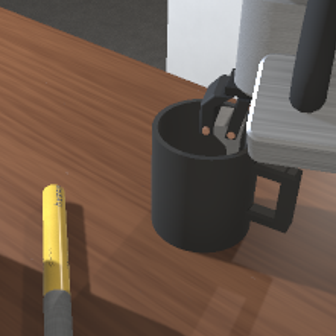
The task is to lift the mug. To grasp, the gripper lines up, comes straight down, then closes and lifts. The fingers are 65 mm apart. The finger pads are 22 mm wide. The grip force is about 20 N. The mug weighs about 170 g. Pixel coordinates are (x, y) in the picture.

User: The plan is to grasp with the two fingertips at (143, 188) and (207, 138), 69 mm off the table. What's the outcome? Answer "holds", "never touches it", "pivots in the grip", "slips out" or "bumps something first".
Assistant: holds
